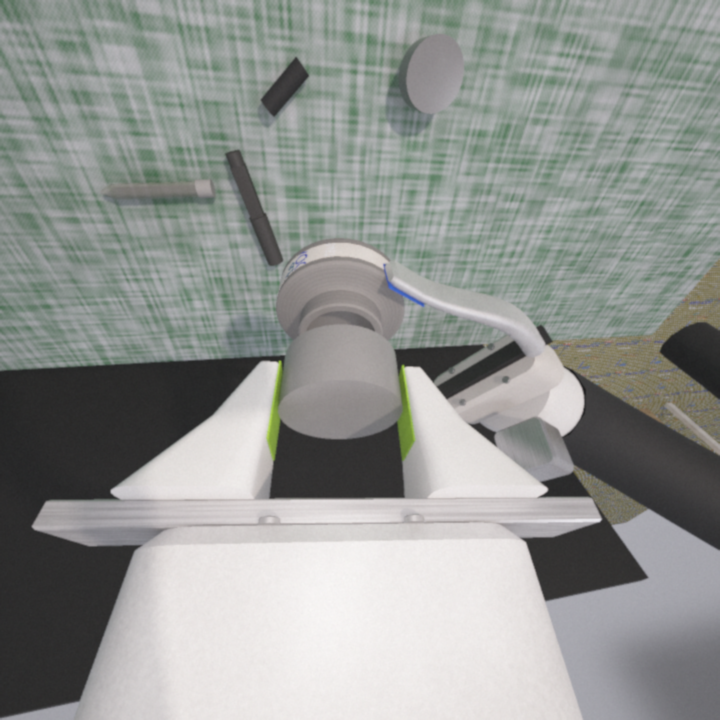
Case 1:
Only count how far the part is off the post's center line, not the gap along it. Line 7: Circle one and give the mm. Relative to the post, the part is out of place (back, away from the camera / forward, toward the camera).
Forward, toward the camera, 10.1 mm
